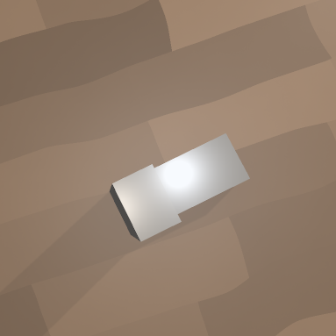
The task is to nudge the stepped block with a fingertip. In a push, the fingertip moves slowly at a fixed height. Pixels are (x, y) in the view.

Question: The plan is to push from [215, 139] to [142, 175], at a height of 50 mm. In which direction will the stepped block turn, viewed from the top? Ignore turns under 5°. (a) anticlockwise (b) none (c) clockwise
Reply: a
